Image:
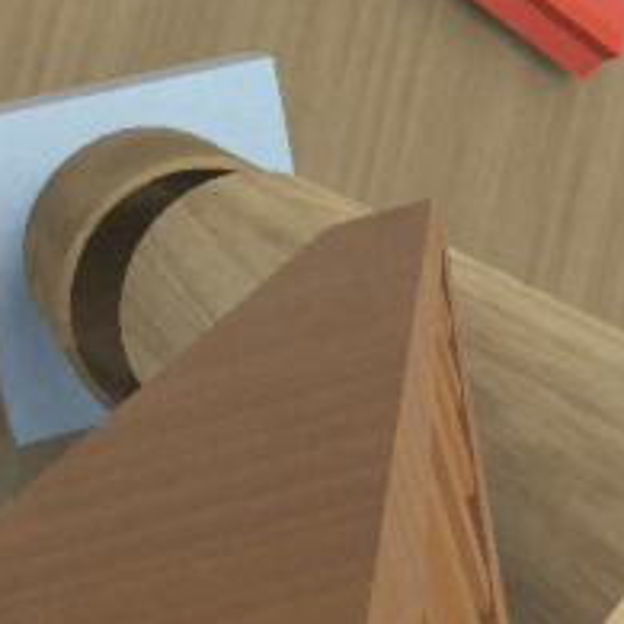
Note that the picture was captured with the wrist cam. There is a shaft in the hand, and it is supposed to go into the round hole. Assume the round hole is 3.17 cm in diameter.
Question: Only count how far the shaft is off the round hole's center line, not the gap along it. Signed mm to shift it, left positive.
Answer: 3.8 mm

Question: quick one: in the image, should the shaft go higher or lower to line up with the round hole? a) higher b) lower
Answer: b
